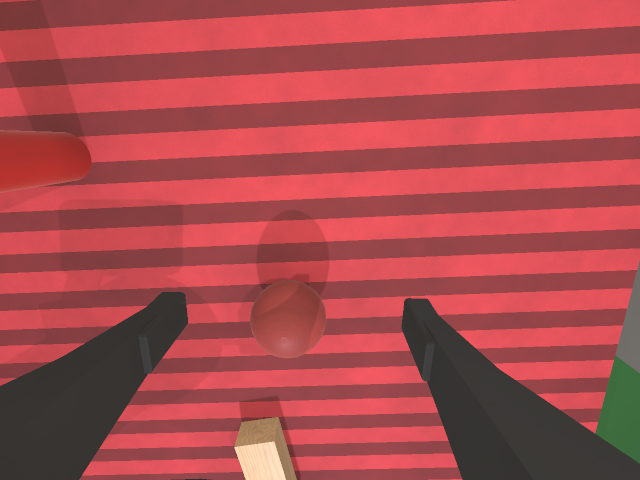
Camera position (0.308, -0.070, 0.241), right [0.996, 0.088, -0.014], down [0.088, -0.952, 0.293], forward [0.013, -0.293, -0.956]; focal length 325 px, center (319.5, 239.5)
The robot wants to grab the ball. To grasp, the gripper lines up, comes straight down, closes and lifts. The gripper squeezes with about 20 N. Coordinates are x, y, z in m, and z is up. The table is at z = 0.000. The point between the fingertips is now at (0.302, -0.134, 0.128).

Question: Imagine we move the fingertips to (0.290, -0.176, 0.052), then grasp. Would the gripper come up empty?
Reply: Yes

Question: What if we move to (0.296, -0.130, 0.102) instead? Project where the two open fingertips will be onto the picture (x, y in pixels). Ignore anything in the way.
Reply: (195, 271) and (376, 275)

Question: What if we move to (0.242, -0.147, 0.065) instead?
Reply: (128, 265) and (271, 269)
